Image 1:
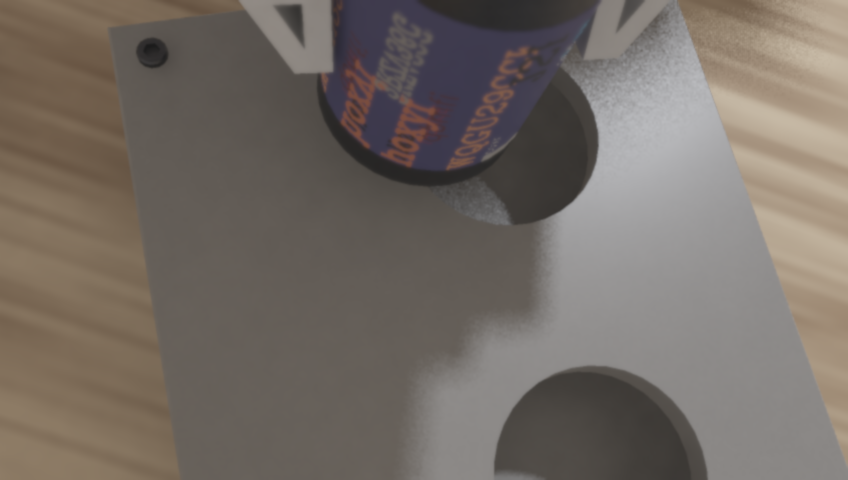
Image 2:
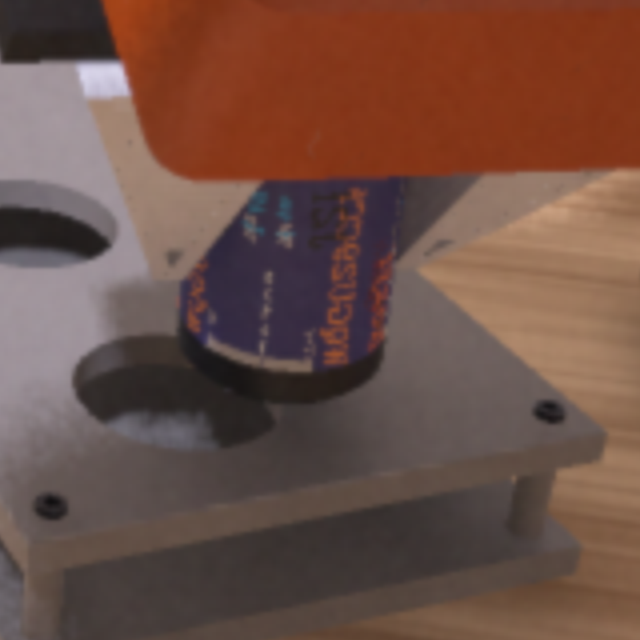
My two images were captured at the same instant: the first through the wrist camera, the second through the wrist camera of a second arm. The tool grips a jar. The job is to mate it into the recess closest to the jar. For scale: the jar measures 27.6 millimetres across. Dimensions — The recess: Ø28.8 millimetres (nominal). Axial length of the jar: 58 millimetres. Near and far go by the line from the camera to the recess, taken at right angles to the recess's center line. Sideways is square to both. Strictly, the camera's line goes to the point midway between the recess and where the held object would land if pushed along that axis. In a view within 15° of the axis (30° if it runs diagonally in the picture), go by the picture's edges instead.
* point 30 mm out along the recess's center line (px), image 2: [200, 199]
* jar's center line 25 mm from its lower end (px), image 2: [293, 197]
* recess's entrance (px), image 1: [502, 130]
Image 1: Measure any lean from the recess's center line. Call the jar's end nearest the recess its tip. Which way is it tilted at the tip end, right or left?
left
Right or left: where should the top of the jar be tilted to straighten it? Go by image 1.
left
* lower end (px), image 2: [278, 352]
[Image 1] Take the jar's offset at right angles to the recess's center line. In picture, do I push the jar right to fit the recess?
Yes
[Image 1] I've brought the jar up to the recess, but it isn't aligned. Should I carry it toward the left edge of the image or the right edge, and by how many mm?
The right edge, 12.7 mm
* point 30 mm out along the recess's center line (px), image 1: [563, 18]
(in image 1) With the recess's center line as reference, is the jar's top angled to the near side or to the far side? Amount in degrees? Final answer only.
far side, 4°
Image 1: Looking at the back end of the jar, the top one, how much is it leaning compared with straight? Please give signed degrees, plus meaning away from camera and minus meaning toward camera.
+4°
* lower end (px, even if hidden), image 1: [417, 99]
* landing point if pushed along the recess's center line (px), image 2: [272, 390]
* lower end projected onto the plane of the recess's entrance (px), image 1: [411, 119]
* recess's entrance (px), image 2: [176, 389]
